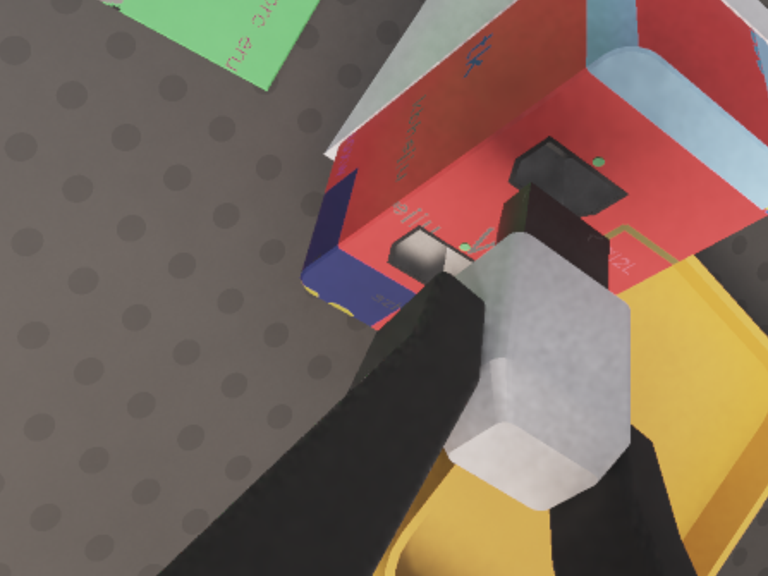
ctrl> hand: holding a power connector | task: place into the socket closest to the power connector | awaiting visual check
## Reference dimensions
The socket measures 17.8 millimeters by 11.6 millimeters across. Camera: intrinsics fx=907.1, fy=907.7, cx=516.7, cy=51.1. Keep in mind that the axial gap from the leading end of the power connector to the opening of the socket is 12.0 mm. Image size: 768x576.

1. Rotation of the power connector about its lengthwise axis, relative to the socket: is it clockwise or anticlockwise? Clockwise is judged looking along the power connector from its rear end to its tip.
Anticlockwise
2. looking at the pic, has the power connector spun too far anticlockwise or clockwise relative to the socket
anticlockwise
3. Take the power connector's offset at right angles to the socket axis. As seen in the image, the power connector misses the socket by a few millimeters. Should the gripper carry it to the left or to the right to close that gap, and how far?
To the right, 2.1 mm
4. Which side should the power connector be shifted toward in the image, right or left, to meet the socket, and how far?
Right, 2.1 mm
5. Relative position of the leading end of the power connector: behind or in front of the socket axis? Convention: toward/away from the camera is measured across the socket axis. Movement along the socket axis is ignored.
In front
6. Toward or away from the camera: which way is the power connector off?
Toward the camera
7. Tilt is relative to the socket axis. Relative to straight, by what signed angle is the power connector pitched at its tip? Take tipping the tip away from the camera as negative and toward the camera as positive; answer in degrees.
-6°
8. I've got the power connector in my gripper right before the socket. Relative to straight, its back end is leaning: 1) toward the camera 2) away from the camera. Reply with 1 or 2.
1
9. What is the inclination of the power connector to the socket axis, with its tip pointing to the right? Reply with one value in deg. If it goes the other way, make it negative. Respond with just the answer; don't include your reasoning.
2
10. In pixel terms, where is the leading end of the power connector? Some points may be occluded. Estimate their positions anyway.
(548, 227)
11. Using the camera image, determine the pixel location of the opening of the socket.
(562, 183)
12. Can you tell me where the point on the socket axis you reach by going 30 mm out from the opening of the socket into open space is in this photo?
(557, 335)
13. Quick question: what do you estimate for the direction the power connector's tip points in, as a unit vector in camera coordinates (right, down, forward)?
[0.10, -0.55, 0.83]
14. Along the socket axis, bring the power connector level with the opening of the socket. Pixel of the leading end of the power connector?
(550, 172)
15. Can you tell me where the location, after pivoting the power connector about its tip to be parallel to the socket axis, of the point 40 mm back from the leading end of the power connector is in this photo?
(536, 473)
